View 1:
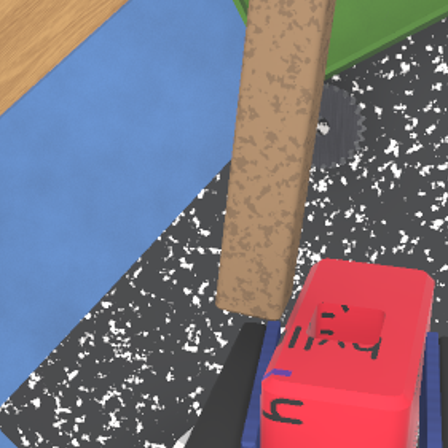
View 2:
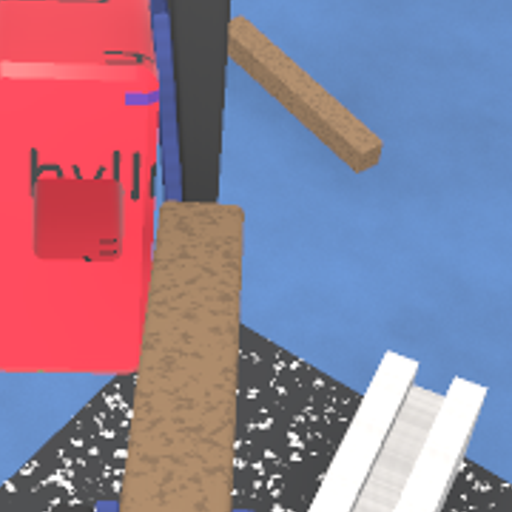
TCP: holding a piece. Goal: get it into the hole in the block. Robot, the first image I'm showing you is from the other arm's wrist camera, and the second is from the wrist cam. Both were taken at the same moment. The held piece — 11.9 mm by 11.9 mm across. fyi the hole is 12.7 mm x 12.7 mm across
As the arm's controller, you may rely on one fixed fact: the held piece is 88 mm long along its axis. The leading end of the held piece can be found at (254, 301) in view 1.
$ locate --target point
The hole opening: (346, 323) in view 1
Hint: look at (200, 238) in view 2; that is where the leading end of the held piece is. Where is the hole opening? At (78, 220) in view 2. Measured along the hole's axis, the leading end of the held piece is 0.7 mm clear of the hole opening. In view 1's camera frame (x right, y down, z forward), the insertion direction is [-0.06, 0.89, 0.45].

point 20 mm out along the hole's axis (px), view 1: (353, 220)
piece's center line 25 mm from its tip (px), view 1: (270, 175)
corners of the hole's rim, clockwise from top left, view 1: (318, 301), (387, 310), (377, 346), (304, 336)
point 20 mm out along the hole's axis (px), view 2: (78, 286)
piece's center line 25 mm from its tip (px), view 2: (193, 323)
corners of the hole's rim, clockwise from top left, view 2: (33, 177), (124, 179), (122, 261), (32, 259)
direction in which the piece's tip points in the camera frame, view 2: [0.03, -0.53, 0.85]
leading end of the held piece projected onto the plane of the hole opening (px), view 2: (200, 236)
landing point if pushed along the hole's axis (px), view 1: (253, 304)
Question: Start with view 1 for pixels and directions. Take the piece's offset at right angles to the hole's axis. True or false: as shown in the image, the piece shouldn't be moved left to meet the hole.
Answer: True
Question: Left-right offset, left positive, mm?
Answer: 17 mm
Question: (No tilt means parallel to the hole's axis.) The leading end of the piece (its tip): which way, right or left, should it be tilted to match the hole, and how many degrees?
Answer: Right, 5°
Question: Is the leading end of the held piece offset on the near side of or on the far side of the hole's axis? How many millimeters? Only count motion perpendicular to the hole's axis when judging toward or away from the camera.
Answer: 5 mm to the far side
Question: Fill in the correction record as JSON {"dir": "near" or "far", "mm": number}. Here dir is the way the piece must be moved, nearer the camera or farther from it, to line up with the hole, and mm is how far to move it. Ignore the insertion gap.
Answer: {"dir": "near", "mm": 5}
